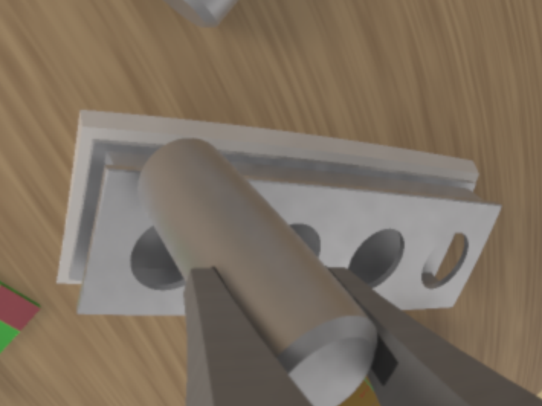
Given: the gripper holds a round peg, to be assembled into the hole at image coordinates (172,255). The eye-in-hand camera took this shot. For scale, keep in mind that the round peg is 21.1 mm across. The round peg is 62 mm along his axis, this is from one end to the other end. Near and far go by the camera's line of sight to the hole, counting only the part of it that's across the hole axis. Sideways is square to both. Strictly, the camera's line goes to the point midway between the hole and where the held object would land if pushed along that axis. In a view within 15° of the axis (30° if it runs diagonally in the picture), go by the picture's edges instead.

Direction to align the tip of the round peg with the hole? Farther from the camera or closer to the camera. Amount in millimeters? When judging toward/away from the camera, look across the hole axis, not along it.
19.3 mm farther
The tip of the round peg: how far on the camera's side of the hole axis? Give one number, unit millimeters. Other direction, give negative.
19.3
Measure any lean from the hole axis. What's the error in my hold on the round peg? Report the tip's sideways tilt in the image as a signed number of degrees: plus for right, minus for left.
-2°
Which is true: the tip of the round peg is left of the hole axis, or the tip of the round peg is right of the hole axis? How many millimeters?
10.5 mm right
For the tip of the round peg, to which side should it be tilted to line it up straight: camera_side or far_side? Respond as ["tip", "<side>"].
["tip", "far_side"]
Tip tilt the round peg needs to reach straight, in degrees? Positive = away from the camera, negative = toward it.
+2°
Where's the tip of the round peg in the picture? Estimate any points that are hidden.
(179, 177)
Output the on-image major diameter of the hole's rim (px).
88
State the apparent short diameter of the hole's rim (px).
68
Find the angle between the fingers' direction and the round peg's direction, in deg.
3
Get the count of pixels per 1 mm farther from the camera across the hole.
3.1
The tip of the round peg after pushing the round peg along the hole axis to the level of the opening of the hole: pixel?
(177, 174)
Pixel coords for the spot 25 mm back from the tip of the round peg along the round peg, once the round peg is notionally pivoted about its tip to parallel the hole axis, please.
(219, 239)
